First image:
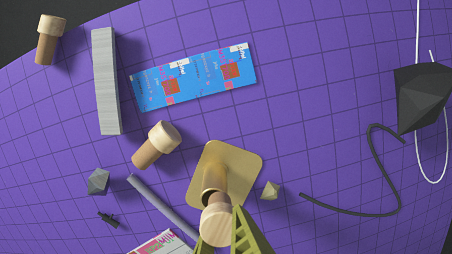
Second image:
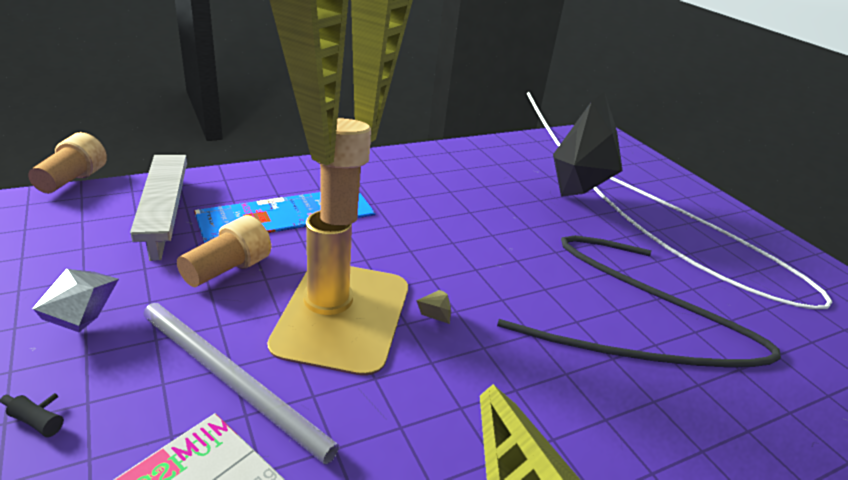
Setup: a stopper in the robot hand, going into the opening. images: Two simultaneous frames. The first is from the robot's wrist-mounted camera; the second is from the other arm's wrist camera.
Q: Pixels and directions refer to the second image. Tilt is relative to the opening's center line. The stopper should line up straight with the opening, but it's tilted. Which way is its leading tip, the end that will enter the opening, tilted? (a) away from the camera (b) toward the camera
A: b
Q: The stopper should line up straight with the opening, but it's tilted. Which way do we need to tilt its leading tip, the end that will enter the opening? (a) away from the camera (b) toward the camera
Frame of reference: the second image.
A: a
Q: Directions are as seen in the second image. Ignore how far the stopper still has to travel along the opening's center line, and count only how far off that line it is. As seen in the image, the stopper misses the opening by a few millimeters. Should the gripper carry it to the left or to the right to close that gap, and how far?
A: To the left, 5 mm
